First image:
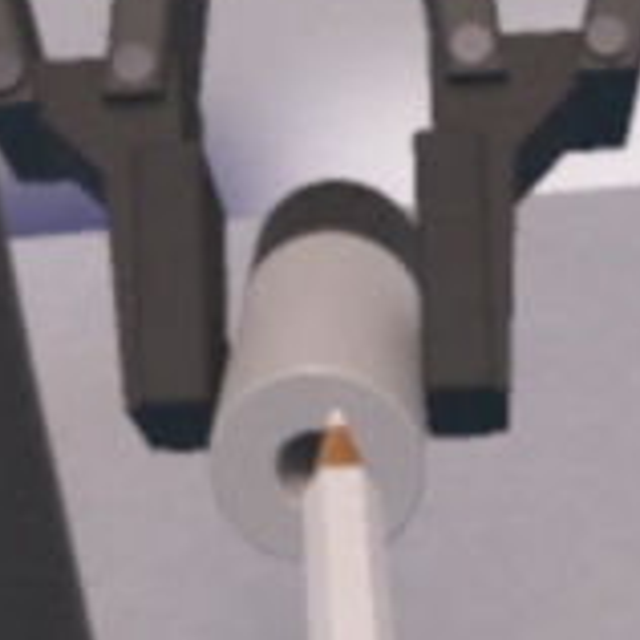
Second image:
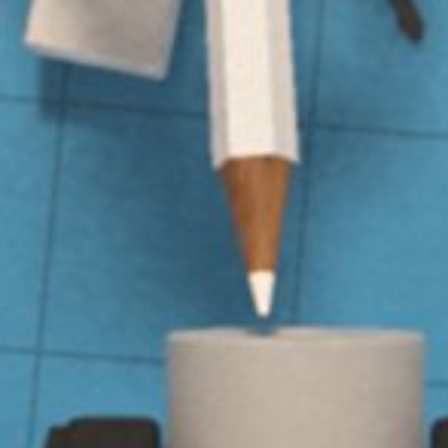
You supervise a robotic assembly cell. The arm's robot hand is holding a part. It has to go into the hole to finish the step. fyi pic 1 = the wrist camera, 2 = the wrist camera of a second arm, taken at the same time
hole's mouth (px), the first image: x=317, y=470
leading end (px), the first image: x=336, y=413
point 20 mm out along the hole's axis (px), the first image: x=307, y=560
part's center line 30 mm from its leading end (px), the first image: x=349, y=605
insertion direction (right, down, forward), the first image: [0.00, -0.56, 0.83]
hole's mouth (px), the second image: x=295, y=333
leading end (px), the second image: x=263, y=313
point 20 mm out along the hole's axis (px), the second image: x=295, y=118
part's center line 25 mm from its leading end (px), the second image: x=249, y=47
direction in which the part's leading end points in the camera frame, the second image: [0.06, 0.94, -0.33]
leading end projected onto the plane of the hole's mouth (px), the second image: x=263, y=337
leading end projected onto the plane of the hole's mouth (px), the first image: x=337, y=405

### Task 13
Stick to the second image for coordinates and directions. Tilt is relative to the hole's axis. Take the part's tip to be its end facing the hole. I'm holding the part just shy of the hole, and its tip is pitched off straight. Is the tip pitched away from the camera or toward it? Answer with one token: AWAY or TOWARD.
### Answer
TOWARD

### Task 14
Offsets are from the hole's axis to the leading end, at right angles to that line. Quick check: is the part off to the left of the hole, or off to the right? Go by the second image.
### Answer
It's off to the left.

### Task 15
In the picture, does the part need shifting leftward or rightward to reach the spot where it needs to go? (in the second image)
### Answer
It needs shifting rightward.

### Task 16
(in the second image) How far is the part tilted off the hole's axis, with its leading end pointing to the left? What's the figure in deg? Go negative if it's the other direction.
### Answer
-3

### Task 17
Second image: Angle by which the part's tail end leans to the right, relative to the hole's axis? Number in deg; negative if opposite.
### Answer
-3

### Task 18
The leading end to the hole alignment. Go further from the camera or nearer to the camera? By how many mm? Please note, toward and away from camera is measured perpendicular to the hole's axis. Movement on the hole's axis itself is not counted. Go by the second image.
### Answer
further, 8 mm

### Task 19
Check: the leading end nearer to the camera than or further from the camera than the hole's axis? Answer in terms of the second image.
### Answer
nearer
